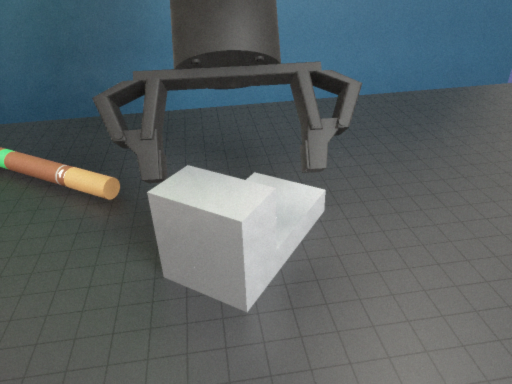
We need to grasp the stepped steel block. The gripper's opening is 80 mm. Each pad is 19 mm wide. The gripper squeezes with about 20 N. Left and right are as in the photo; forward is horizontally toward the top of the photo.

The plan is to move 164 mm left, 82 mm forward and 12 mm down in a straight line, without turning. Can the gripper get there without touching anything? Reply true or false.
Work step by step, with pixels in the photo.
Path of the gripper's tip: [235, 175] to [26, 143]
Height above the table: 43 mm to 32 mm
Nothing is in the way.
Answer: true
